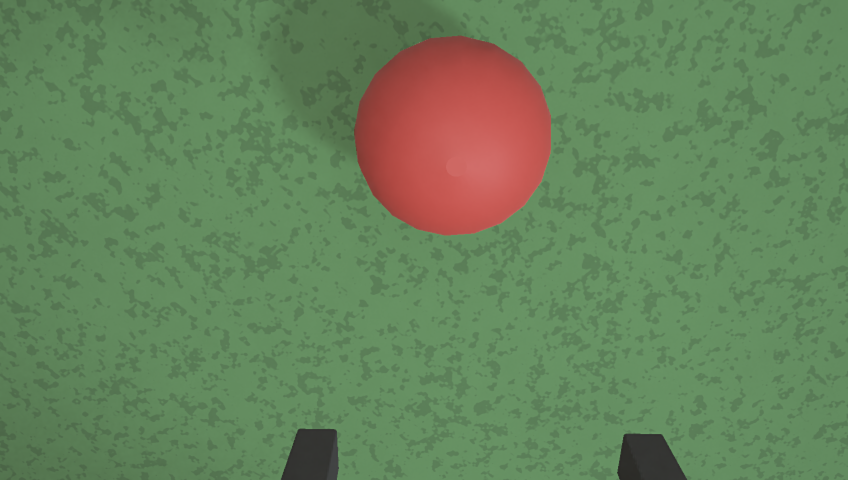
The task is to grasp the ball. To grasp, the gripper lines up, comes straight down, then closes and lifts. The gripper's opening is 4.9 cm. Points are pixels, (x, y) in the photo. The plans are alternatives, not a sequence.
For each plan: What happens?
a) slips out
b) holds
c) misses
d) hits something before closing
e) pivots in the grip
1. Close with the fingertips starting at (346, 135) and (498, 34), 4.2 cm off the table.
a
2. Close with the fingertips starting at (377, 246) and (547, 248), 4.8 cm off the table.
c
